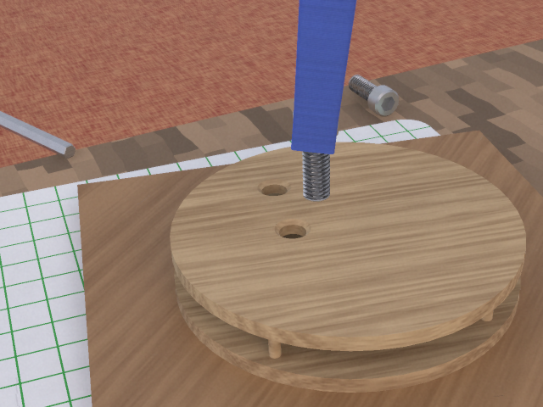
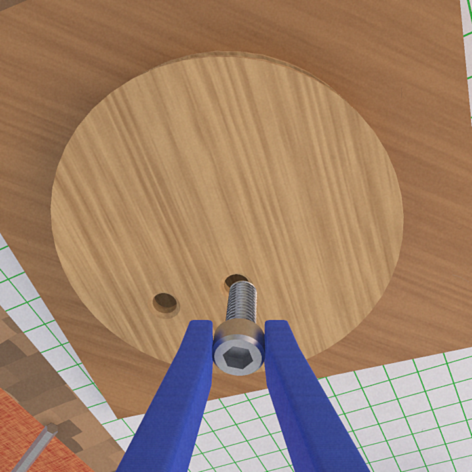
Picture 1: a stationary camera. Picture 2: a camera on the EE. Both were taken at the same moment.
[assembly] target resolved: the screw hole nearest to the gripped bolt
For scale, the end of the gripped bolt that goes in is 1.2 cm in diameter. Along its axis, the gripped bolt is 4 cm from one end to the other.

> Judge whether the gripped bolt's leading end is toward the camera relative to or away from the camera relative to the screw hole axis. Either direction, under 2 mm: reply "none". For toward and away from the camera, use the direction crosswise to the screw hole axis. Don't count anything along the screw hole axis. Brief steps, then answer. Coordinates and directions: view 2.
View 2: leading end at (243, 291), screw hole at (236, 287)
View 1: leading end at (316, 195), screw hole at (292, 228)
Let g be the gap along the axis, d the offset away from view 2's camera, and s the offset to the right in view 2
s ≈ 3.0 mm
In view 2 it looks 1.6 mm out along the axis: 0.56 g + 0.83 d - 0.01 s = 1.6
In view 1 it looks 13.9 mm out along the axis: 0.84 g + 0.08 d - 0.54 s = 13.9
Solving: g = 19.5 mm, d = -11.2 mm
So: toward
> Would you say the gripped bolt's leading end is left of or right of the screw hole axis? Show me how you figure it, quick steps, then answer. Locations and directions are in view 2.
Leading end at (243, 291), screw hole at (236, 287)
Gap along the axis ≈ 19.6 mm
Pushed straight in, it lands at (244, 267)
Its miss has a component of 6.4 px right
Scale that way ≈ 2.14 px/mm
Offset = 6.4 / 2.14 = 3.0 mm
So: right
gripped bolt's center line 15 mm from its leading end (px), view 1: (316, 164)
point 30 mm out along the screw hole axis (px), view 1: (291, 169)
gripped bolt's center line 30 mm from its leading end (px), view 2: (239, 338)
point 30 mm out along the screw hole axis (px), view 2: (233, 327)
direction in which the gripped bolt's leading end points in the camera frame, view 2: [0.07, -0.46, 0.89]
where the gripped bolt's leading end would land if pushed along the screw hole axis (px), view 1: (316, 233)
